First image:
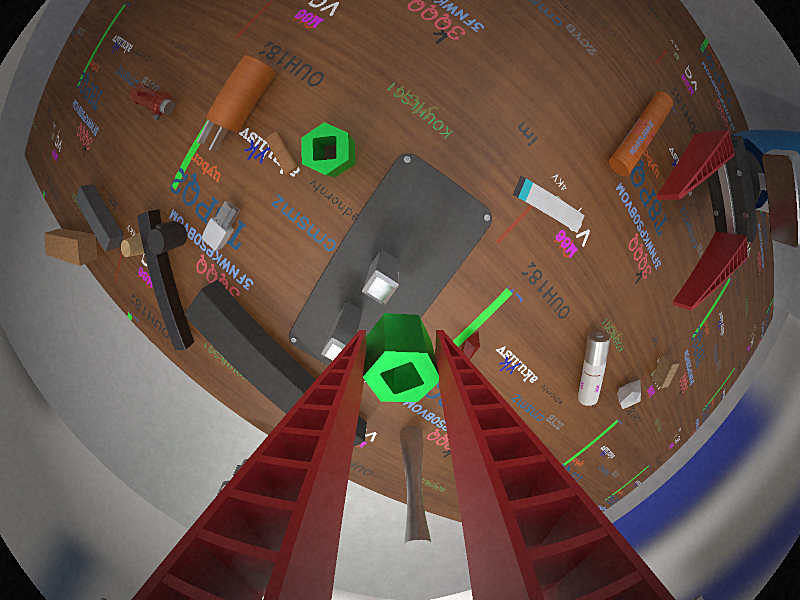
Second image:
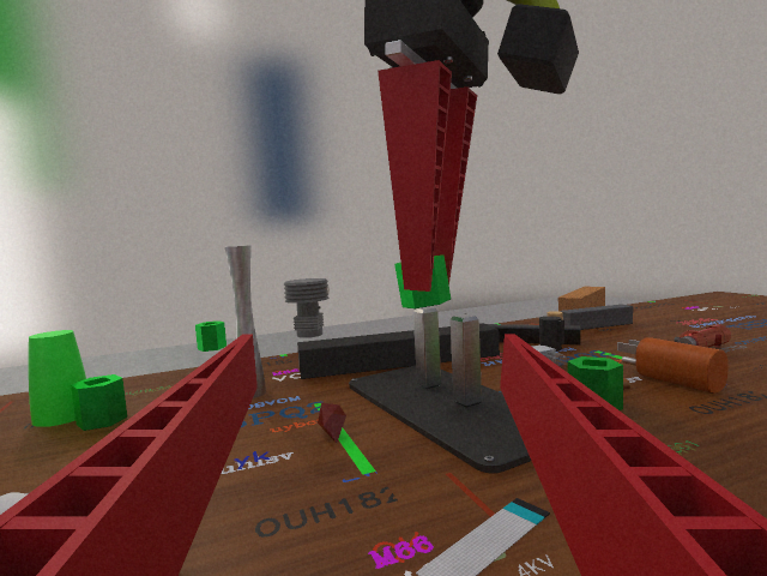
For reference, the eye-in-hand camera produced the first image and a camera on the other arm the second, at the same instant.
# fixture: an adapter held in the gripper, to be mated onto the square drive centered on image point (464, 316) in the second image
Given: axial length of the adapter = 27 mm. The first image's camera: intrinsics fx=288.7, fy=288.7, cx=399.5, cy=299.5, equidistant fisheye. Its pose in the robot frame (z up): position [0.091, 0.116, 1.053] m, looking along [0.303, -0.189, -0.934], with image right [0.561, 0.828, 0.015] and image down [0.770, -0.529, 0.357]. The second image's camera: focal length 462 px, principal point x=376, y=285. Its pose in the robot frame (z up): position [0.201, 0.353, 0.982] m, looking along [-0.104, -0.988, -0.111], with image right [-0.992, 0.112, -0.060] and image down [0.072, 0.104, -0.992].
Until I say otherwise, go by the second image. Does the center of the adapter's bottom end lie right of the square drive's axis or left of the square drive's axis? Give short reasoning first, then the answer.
Leading end at x=426, y=303, square drive at x=464, y=316
Gap along the axis ≈ 8.6 mm
Pushed straight on, it lands at x=427, y=317
Its miss has a component of 36.9 px left
Scale that way ≈ 1.68 px/mm
Offset = 36.9 / 1.68 = 22.0 mm
So: Left

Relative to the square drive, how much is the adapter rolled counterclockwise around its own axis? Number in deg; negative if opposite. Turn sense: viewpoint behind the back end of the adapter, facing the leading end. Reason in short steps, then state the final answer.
Across its leading end, its midline runs from x=403, y=307 to x=449, y=299
Matched to the square drive, that would run from x=407, y=308 to x=445, y=298
So it's rolled about 31° clockwise
So: -31

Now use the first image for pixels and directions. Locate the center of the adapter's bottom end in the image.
x=398, y=338

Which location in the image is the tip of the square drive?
x=380, y=289

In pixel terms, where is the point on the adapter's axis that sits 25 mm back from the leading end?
x=402, y=375

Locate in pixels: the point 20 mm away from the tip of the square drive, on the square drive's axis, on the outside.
x=377, y=306

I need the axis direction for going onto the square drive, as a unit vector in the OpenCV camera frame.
[-0.01, -0.36, 0.93]

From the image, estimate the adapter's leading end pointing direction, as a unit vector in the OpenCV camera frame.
[-0.05, -0.46, 0.89]

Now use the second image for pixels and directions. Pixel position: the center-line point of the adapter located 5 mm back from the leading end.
x=425, y=295

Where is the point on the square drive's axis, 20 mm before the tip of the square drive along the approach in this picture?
x=462, y=282

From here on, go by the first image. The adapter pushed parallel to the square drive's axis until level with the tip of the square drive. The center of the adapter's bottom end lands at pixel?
x=398, y=329
